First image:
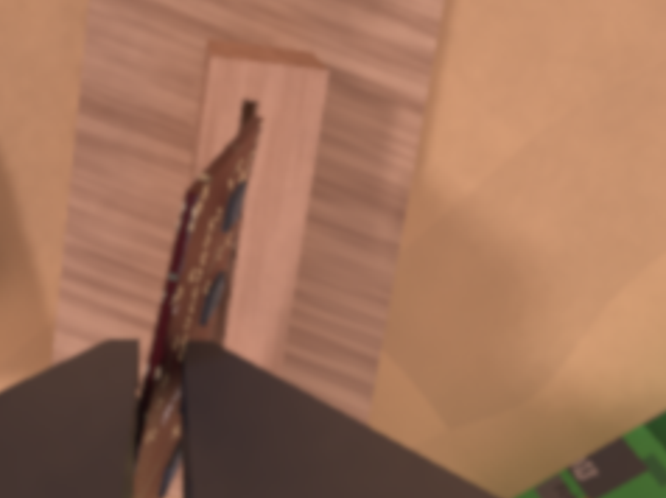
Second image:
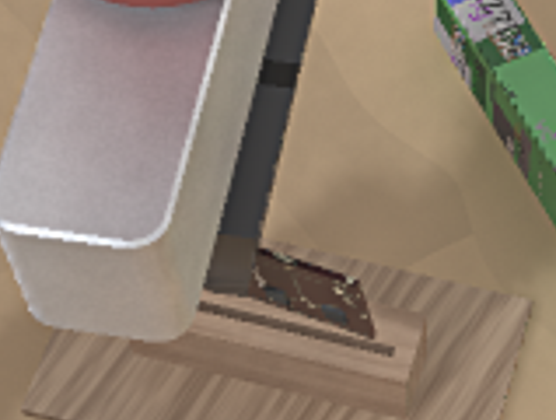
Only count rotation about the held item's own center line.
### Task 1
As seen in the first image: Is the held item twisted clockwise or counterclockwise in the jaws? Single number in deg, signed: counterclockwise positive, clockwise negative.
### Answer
-10.8

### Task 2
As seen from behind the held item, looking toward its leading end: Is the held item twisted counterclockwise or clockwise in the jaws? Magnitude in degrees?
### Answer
Clockwise, 10.8°
